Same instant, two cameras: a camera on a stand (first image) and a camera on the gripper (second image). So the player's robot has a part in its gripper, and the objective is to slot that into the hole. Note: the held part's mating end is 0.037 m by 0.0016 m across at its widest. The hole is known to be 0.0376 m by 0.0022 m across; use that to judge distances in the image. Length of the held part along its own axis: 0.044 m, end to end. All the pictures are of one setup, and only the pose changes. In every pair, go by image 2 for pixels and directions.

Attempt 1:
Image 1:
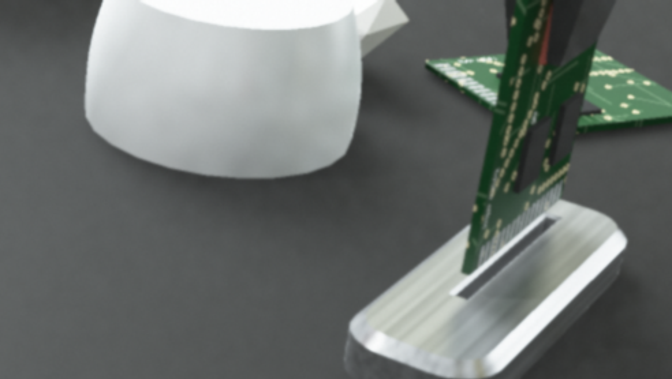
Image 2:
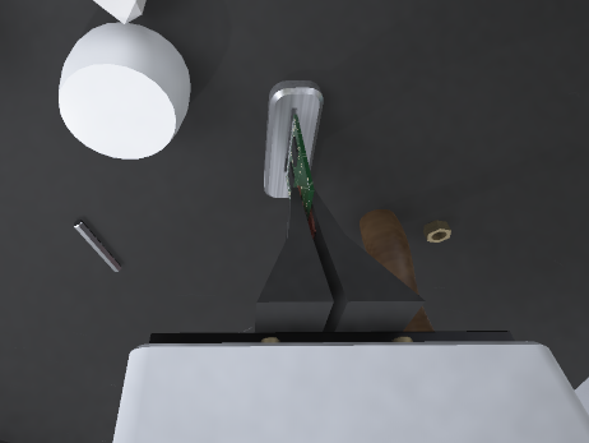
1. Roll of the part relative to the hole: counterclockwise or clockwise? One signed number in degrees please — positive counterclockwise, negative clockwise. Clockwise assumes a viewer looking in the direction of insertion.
0
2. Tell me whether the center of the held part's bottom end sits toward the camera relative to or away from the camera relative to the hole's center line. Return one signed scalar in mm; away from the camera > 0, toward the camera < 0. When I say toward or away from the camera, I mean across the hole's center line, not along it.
0
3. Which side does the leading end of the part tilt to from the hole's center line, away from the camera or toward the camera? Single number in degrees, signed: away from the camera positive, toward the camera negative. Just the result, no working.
0

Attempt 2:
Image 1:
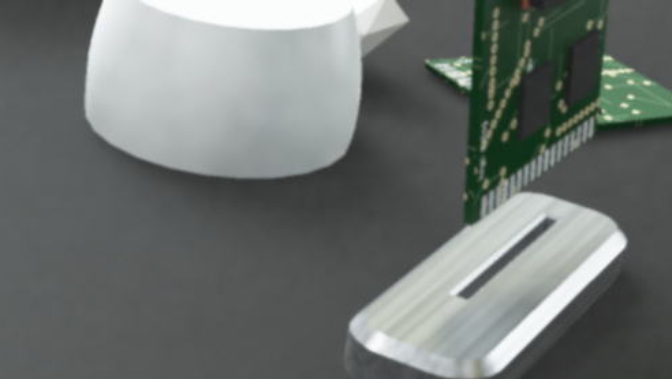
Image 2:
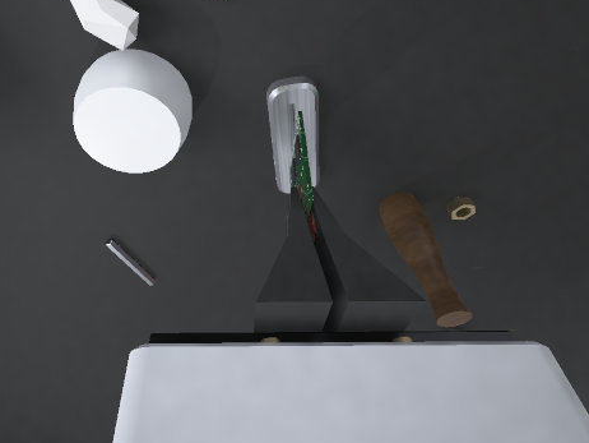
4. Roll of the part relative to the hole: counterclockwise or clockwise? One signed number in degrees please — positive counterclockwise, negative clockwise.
-8
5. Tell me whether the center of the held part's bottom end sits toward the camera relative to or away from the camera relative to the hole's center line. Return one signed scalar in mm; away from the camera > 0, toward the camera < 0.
-6
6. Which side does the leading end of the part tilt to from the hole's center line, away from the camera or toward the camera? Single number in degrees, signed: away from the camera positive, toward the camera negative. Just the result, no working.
-7

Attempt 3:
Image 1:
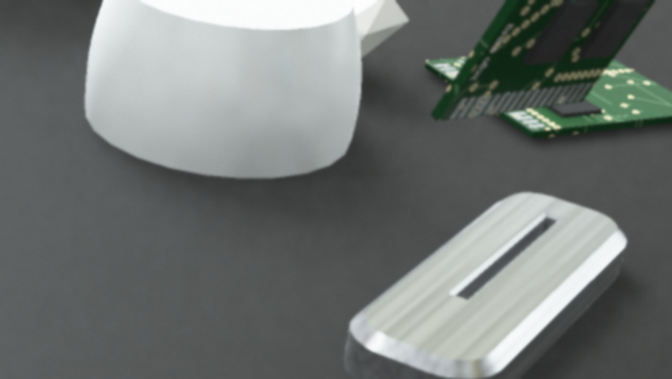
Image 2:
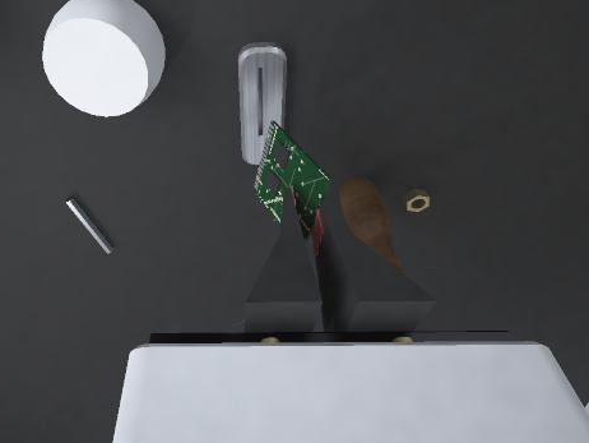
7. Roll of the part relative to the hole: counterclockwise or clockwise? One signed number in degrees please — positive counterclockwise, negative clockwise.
-15
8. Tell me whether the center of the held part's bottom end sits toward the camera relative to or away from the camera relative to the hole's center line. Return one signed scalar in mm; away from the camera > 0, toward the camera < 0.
12

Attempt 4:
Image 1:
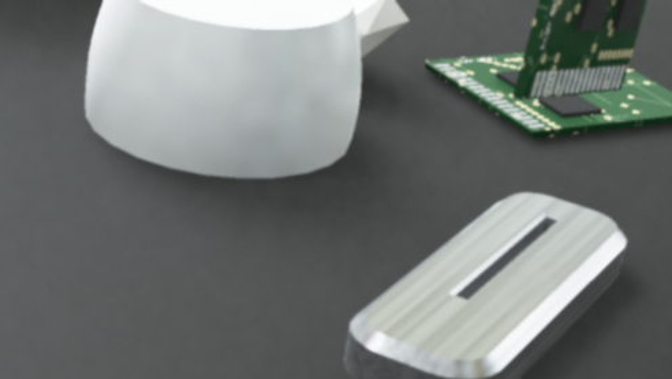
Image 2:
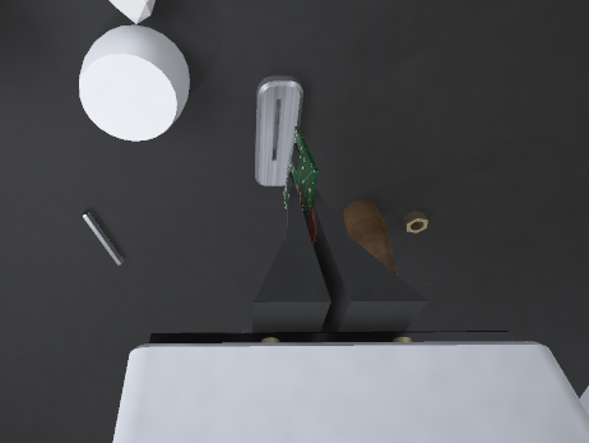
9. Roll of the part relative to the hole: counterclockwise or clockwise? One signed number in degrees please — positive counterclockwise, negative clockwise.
-5
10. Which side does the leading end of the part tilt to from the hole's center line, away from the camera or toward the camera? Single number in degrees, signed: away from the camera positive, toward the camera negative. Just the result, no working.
11

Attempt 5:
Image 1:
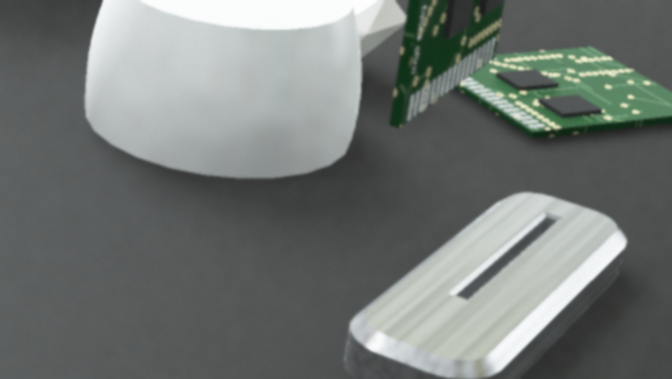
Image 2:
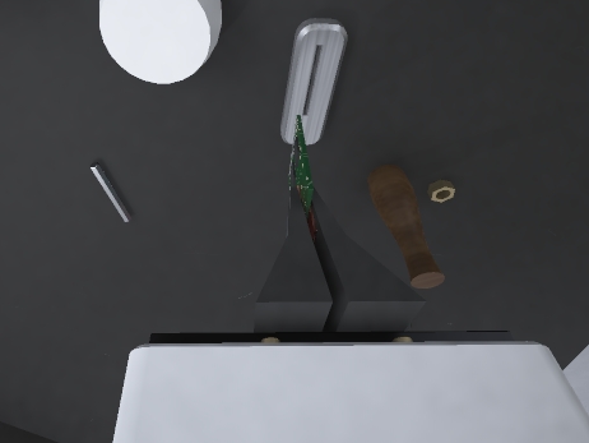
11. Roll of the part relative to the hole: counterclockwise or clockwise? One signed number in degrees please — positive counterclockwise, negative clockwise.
3
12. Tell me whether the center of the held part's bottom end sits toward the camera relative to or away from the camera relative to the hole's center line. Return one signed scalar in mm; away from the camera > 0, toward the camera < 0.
13
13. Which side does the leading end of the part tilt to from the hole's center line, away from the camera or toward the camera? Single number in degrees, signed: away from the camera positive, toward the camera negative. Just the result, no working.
1
